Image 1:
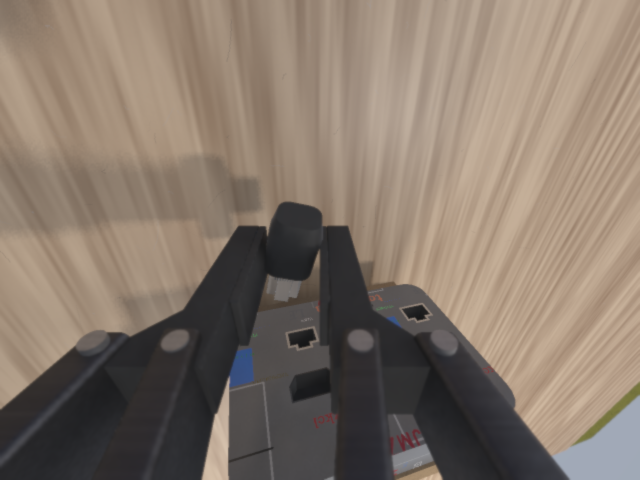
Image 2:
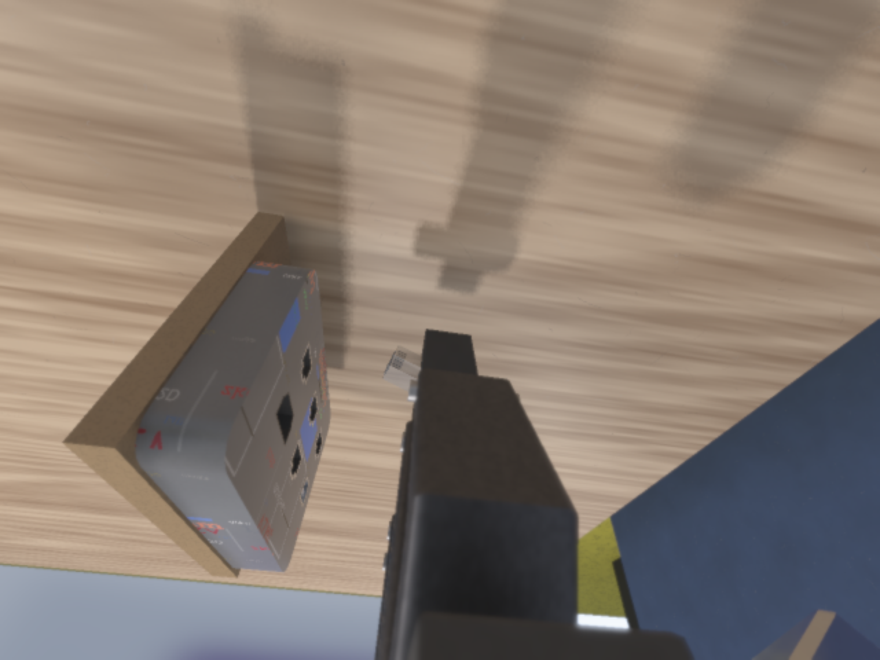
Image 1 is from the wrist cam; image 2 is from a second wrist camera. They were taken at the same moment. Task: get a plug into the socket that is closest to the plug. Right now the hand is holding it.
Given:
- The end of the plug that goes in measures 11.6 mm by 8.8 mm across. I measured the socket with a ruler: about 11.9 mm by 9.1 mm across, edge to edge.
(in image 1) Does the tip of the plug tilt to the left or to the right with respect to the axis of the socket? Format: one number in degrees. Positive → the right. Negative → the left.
-11
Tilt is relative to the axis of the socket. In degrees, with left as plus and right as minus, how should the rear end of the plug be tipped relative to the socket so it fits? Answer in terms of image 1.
+11°
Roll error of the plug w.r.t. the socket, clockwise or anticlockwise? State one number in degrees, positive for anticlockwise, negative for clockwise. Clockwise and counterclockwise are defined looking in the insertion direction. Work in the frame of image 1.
-15
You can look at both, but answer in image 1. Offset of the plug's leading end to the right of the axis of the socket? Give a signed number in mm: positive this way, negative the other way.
-6.6
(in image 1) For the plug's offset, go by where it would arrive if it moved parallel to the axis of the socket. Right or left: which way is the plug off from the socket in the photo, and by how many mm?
Left, 6.6 mm
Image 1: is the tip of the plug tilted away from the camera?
yes
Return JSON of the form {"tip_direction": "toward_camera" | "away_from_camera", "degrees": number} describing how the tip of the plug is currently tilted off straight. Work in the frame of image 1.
{"tip_direction": "away_from_camera", "degrees": 15}
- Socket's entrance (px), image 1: (302, 336)
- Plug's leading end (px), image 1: (282, 288)
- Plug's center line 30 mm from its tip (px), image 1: (295, 234)
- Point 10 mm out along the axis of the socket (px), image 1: (301, 321)
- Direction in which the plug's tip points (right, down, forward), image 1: [-0.23, 0.69, 0.68]
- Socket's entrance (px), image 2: (307, 363)
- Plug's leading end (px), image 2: (390, 361)
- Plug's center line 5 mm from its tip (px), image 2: (403, 368)
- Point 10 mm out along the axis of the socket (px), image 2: (335, 367)
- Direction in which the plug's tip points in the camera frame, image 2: [-0.90, -0.44, 0.02]
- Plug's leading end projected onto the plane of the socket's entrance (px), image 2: (305, 350)
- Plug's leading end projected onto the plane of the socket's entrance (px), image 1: (287, 339)
